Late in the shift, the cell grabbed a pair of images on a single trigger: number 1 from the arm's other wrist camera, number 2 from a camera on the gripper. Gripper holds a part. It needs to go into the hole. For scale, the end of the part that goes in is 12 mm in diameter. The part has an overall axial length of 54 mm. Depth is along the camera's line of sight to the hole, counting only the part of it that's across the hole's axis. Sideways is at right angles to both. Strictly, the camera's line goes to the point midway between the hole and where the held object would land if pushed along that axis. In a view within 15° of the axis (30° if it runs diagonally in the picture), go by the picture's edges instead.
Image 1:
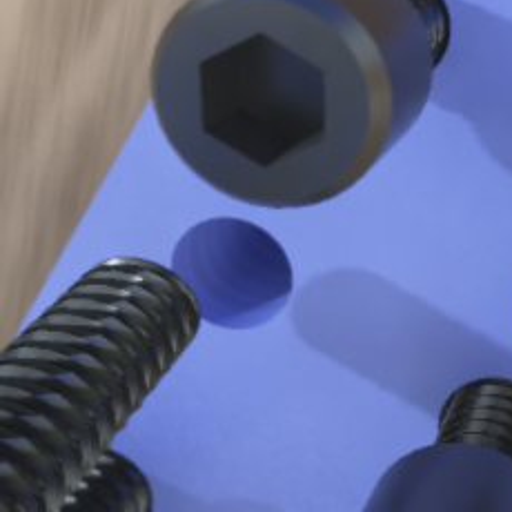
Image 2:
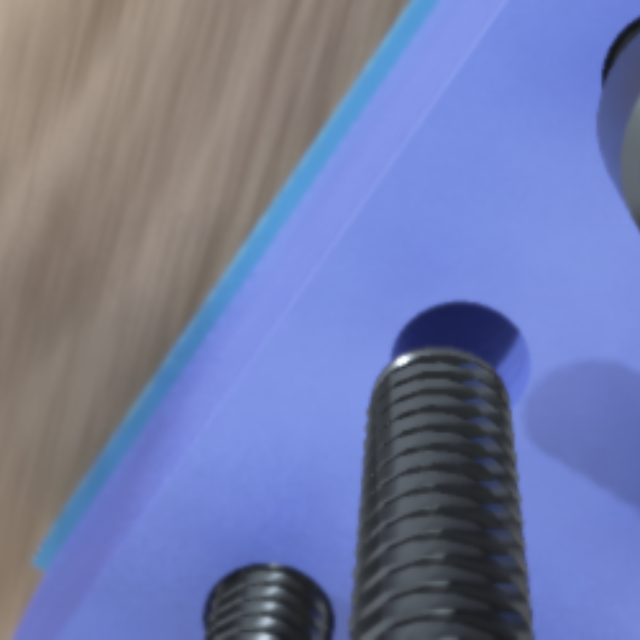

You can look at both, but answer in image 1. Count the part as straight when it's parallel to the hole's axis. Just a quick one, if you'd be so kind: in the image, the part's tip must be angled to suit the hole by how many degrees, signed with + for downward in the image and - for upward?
+6°
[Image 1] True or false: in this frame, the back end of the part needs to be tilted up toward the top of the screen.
True
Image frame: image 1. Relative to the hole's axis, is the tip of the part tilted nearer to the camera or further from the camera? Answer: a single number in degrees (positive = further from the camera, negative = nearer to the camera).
-6
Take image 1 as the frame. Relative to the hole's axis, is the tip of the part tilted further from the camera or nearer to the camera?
Nearer
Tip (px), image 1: (142, 304)
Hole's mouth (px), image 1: (231, 274)
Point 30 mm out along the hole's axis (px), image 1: (3, 487)
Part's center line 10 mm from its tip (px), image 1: (66, 386)
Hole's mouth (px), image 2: (460, 366)
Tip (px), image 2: (439, 401)
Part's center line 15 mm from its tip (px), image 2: (440, 552)
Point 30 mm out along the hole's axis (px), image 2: (475, 611)
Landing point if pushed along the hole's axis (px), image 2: (437, 336)
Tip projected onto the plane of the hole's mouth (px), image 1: (209, 248)
